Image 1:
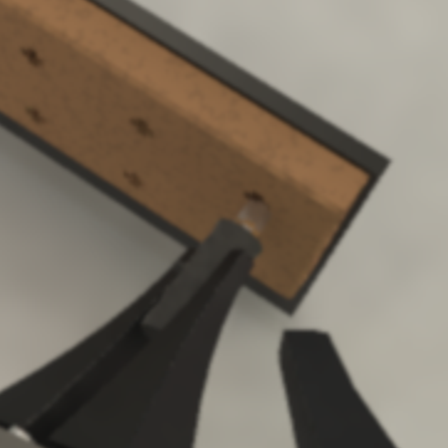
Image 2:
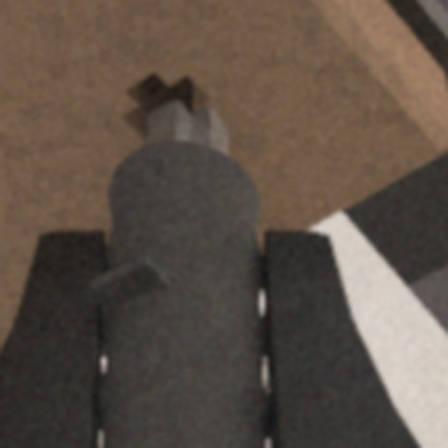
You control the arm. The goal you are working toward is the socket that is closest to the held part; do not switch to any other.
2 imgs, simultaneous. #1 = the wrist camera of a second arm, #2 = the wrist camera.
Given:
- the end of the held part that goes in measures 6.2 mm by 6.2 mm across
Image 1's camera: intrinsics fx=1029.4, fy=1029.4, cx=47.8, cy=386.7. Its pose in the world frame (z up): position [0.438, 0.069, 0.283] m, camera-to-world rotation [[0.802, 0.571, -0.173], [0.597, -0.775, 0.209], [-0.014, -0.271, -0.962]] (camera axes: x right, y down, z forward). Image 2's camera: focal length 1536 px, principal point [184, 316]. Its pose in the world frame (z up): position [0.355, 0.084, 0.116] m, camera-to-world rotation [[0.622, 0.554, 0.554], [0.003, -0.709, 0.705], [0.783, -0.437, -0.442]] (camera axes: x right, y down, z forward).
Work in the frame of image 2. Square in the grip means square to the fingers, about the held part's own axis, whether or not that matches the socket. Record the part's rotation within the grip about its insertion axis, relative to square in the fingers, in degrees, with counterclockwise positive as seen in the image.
+32°

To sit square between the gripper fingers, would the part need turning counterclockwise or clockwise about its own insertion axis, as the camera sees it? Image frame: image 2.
Clockwise

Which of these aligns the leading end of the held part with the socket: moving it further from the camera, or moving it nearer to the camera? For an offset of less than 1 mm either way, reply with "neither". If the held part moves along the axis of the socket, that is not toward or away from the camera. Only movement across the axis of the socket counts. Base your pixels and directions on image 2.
nearer

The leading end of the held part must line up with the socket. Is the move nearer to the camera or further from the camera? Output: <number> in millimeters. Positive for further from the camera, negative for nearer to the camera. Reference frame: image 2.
-1.2

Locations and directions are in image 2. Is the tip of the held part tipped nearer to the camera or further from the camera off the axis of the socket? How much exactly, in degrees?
0°

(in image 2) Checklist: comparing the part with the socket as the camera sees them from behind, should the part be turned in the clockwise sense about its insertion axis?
No

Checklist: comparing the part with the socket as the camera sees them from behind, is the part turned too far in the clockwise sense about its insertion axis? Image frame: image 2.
Yes

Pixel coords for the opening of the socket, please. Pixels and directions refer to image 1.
[256, 200]

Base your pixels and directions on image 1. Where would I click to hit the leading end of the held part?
[260, 208]

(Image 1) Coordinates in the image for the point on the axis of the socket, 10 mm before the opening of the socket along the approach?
[231, 233]

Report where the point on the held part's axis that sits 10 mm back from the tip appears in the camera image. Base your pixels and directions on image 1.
[235, 241]

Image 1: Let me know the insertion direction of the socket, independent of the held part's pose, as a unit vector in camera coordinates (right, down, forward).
[0.59, -0.78, 0.21]

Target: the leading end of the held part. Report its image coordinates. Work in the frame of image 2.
[184, 131]

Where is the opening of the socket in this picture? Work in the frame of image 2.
[166, 108]

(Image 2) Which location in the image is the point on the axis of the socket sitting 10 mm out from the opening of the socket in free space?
[164, 193]

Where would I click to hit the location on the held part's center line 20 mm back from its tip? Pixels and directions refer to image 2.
[184, 316]

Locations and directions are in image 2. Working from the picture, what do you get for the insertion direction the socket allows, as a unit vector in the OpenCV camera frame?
[0.00, -0.71, 0.70]

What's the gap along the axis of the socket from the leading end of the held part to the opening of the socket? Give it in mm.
1.3 mm

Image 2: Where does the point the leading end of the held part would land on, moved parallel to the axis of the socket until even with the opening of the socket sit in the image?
[184, 121]

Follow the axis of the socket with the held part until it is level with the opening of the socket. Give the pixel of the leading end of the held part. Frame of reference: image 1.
[263, 204]
